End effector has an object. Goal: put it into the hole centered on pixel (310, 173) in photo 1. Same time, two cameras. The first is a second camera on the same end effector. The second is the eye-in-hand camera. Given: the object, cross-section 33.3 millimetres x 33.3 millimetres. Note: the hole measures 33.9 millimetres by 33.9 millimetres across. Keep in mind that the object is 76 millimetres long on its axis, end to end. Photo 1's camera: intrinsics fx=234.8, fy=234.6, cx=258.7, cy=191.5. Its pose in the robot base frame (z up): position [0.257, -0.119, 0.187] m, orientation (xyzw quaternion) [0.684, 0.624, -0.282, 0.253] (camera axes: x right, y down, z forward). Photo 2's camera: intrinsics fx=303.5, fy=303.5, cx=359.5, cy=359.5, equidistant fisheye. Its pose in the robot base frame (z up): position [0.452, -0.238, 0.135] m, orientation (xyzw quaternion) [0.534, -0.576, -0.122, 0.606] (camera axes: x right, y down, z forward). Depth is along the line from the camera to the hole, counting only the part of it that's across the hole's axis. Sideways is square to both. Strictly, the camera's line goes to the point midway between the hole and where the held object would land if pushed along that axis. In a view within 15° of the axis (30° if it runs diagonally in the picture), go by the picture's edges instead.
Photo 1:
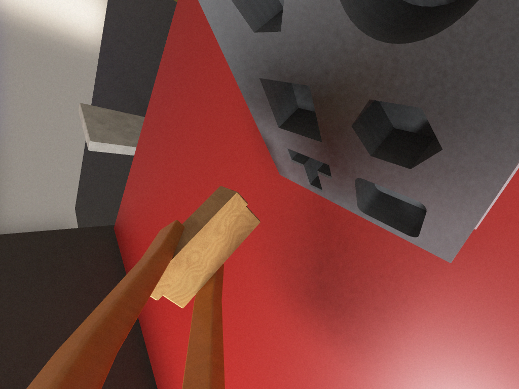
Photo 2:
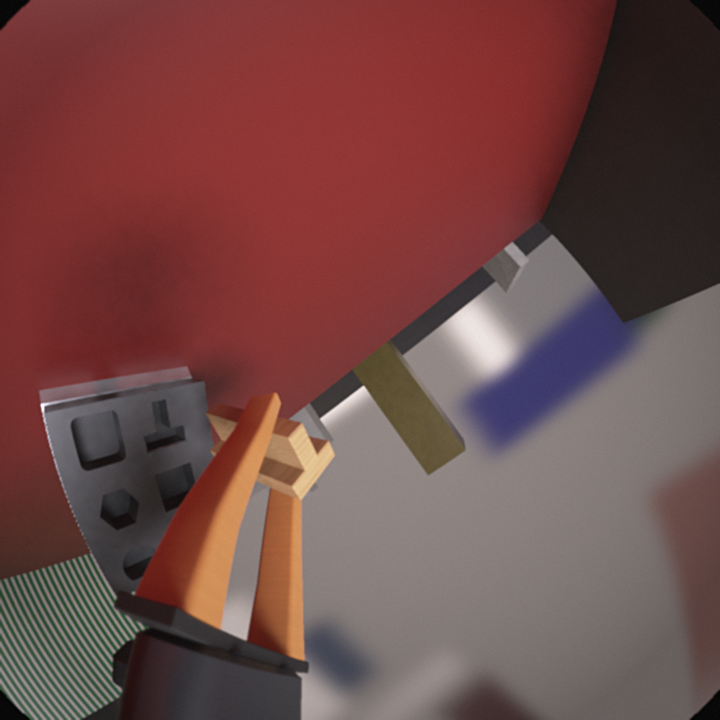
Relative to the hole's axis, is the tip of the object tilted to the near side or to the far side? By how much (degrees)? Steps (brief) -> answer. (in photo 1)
If it were straight, the object would be seen about 82° from end-on
It's seen about 81° from end-on
Its rear end leans 82 - 81 = 1° to the near side, so its tip points to the far side
Answer: Far side, 1°
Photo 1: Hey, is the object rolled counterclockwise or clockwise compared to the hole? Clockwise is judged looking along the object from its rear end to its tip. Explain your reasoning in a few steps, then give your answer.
Across its tip, its midline runs from [229, 188] to [257, 218]
Matched to the hole, that would run from [233, 191] to [252, 215]
So it's rolled about 24° counterclockwise
Answer: Counterclockwise
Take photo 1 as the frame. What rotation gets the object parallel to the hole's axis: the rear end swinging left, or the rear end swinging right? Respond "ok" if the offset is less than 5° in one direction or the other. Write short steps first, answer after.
Tip at [243, 204]
50 mm back along its center line: [192, 259]
If it were straight, that would be at [191, 258]
The difference has a component of 0.7 px right
At about 1.51 px/mm, that's 0.7 / 1.51 = 0.5 mm
Its rear end leans asin(0.5 / 50) = 1° that way, so its tip points left
Answer: ok
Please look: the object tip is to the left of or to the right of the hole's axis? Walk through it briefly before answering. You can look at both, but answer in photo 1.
Tip at [243, 204], hole at [310, 173]
Gap along the axis ≈ 45.0 mm
Pushed straight in, it lands at [284, 161]
Its miss has a component of 27.2 px left
Scale that way ≈ 1.39 px/mm
Offset = 27.2 / 1.39 = 19.6 mm
Answer: Left
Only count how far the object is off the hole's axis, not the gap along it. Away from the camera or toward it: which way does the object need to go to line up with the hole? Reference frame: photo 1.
toward
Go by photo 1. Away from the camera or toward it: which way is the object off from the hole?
away
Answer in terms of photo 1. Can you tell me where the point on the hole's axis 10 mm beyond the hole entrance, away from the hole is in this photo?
[301, 183]
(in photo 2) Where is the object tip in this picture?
[222, 427]
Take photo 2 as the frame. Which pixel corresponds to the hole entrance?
[163, 423]
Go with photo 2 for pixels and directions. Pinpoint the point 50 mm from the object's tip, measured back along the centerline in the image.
[272, 444]
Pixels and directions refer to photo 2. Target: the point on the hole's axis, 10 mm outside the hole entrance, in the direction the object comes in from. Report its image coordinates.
[168, 426]
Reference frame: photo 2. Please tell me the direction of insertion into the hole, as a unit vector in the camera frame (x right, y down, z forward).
[-0.86, -0.03, 0.51]
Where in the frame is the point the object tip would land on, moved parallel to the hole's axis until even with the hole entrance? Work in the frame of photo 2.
[191, 416]
